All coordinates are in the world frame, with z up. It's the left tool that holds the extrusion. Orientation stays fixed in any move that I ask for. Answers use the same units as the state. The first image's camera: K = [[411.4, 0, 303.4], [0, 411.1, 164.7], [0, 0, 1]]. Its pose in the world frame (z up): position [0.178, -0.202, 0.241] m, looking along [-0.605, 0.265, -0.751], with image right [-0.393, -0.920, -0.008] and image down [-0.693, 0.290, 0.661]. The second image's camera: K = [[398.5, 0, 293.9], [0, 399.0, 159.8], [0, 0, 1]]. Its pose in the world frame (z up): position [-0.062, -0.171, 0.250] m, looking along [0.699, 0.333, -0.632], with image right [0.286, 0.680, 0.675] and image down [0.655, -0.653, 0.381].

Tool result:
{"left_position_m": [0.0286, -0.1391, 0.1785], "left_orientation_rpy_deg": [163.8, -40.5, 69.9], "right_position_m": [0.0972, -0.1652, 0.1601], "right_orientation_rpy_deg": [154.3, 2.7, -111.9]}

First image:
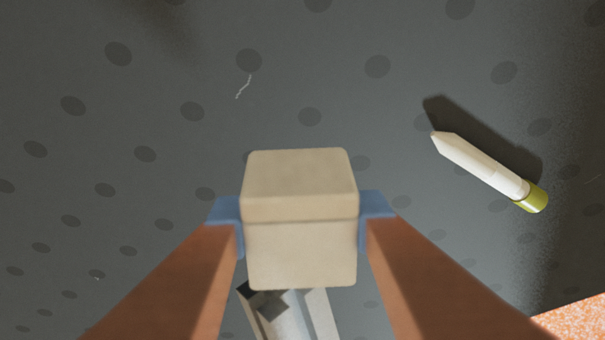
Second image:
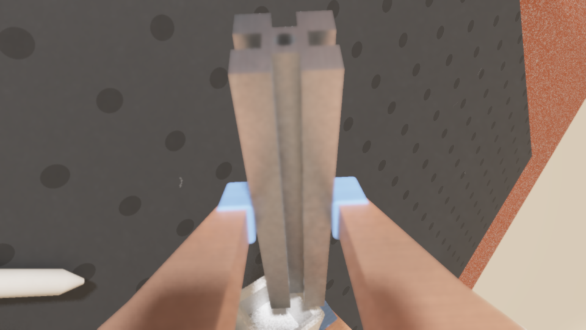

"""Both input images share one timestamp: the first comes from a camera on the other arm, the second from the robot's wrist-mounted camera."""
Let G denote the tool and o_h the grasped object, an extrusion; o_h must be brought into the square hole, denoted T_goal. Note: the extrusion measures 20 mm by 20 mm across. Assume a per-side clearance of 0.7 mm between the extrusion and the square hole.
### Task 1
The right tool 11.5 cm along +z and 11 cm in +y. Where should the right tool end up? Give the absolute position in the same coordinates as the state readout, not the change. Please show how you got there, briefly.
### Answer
Now at [0.0972, -0.1652, 0.1601]
Move by [0.0000, 0.1100, 0.1150]
x: 0.0972 + 0.0000 = 0.0972
y: -0.1652 + 0.1100 = -0.0552
z: 0.1601 + 0.1150 = 0.2751
So: [0.0972, -0.0552, 0.2751]
